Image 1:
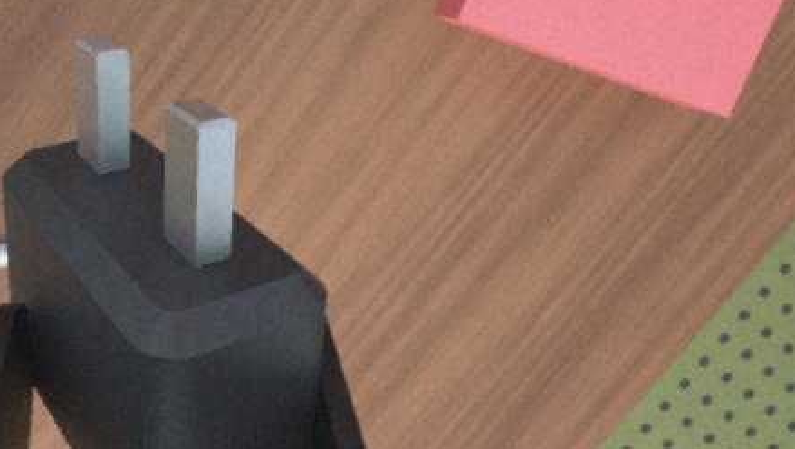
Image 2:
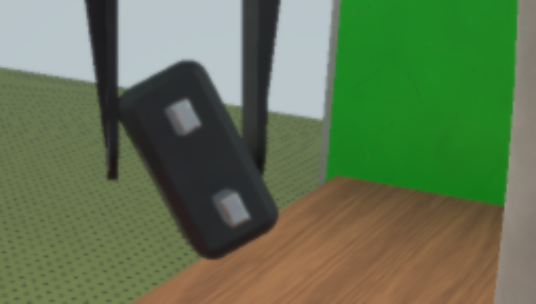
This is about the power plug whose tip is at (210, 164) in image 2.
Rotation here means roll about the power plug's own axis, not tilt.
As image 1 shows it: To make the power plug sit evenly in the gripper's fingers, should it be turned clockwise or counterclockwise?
clockwise
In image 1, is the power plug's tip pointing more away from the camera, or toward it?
toward
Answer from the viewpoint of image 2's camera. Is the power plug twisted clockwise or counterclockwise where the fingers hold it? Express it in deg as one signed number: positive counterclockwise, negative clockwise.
28.6
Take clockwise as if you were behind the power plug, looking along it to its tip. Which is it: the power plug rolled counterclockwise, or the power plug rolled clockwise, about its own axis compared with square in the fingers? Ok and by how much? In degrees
clockwise, 28.6 degrees
